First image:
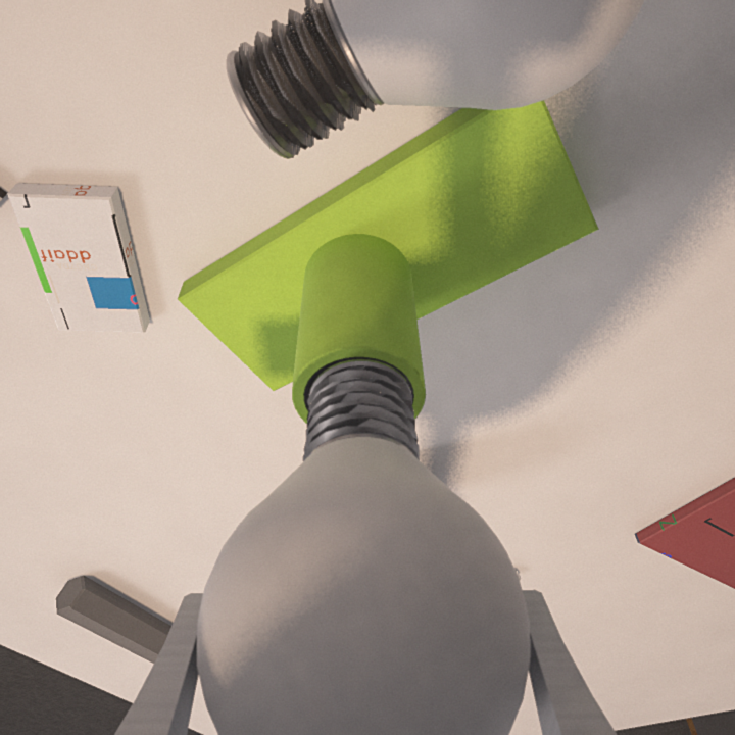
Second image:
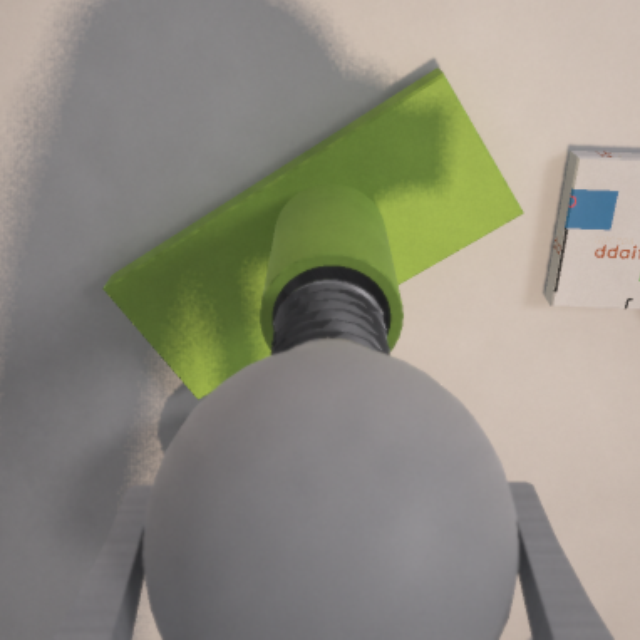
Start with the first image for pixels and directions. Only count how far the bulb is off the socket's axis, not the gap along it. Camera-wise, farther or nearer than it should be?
Nearer
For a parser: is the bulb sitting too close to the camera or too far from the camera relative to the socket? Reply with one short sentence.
It is too close to the camera.
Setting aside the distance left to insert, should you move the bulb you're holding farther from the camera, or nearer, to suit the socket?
Farther
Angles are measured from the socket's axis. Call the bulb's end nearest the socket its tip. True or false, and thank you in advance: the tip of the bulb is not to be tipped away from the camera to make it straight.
True
